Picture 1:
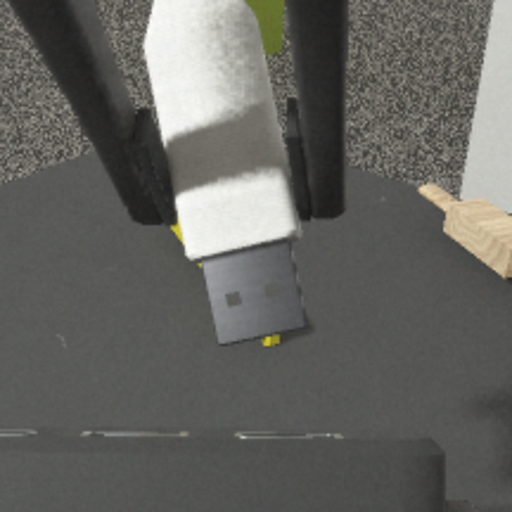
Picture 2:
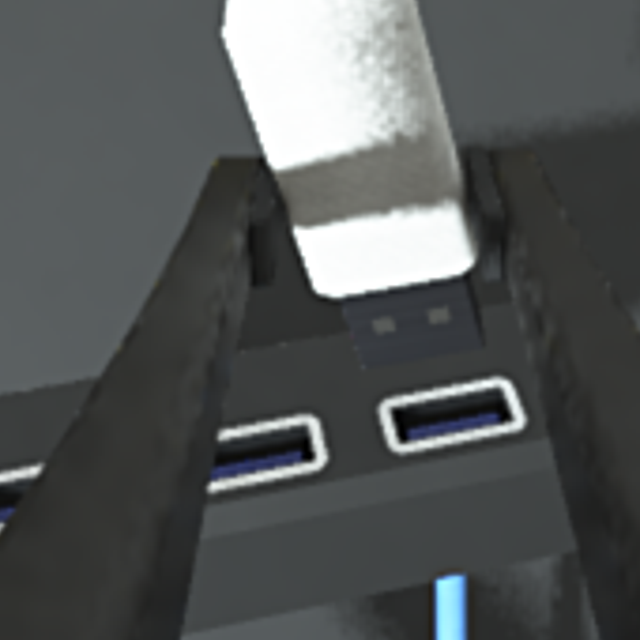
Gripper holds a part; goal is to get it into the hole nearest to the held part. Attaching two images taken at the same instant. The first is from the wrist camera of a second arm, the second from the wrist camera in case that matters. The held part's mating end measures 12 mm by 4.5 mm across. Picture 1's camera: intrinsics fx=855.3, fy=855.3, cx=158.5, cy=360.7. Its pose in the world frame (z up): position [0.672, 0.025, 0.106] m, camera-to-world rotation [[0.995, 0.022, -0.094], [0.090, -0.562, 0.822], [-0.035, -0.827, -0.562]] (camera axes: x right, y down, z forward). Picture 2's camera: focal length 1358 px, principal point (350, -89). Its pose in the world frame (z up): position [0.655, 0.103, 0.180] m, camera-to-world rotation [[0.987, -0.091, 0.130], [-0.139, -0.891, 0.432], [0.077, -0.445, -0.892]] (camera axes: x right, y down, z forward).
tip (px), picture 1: (263, 337)
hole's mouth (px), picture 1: (287, 435)
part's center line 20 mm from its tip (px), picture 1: (233, 191)
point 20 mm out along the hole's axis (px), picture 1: (288, 288)
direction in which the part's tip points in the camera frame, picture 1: [0.20, 0.98, -0.03]
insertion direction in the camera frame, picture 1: [-0.01, 1.00, -0.01]
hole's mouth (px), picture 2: (451, 414)
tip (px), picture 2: (422, 342)
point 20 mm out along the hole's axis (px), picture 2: (452, 271)
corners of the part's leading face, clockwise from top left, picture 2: (362, 334), (481, 313), (485, 350), (363, 371)
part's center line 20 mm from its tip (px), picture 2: (376, 192)
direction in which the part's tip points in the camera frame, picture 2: [0.24, 0.83, 0.50]
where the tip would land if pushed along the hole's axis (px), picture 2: (423, 435)
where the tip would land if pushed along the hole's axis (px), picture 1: (263, 436)
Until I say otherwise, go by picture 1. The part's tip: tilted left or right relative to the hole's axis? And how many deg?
12° right
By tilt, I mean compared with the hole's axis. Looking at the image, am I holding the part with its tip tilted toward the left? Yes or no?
No
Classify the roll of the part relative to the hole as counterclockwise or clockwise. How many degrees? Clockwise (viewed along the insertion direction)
12° clockwise
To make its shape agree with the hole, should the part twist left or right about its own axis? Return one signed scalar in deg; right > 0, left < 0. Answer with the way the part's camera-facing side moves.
12
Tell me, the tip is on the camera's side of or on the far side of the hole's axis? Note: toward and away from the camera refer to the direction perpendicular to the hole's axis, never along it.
camera's side
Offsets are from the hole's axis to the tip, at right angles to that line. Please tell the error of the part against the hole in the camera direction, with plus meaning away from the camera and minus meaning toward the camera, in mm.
-2 mm
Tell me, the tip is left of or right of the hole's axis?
left
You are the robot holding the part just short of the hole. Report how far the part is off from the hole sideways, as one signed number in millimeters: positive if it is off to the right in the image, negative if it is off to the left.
-3 mm
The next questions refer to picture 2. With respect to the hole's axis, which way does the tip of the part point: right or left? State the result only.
right
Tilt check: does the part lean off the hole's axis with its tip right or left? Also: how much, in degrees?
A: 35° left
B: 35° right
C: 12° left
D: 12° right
D
